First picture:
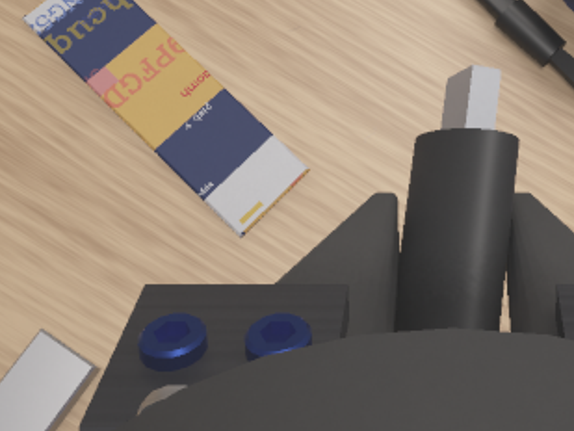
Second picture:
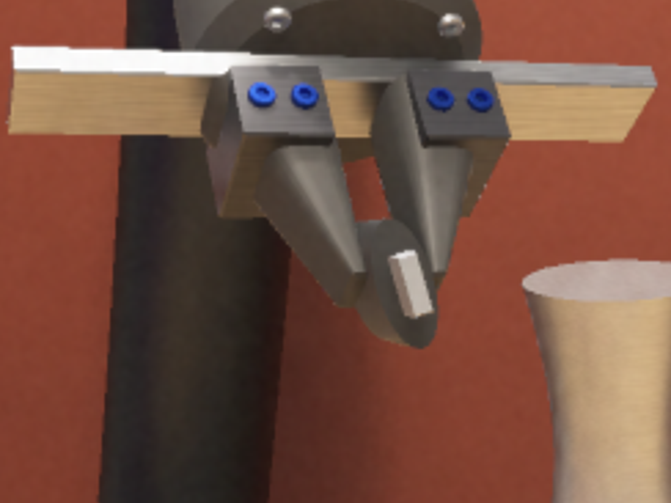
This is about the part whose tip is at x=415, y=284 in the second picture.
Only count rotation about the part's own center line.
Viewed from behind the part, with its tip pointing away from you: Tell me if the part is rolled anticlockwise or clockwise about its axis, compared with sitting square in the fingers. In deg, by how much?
Clockwise, 16 deg
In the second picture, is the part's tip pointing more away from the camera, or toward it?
Toward
